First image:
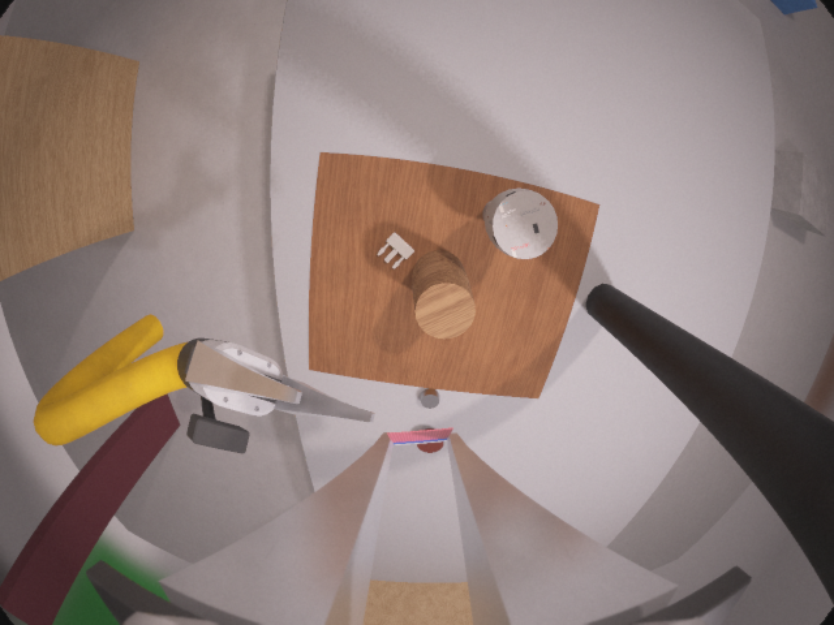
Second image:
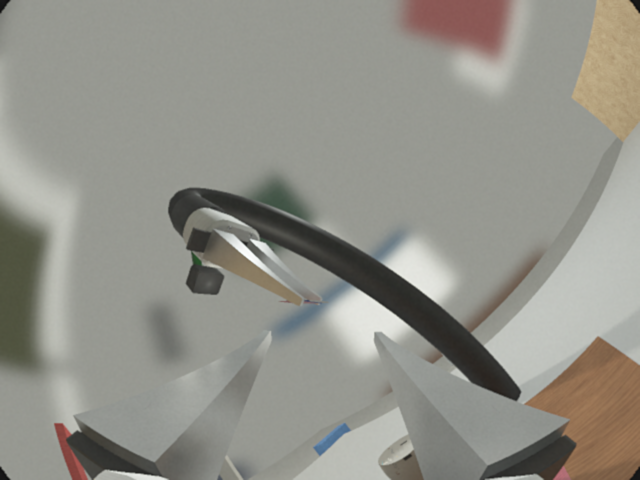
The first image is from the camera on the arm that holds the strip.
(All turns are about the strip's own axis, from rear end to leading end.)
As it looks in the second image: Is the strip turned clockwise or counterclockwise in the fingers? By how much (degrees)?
Clockwise, 5.2 degrees
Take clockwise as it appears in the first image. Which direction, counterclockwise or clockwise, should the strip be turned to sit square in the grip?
Clockwise
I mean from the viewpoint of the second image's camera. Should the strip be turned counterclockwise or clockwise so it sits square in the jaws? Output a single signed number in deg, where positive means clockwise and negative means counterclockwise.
-5.2
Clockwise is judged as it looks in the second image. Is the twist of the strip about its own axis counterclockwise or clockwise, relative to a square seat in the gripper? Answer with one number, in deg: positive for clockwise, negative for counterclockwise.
5.2
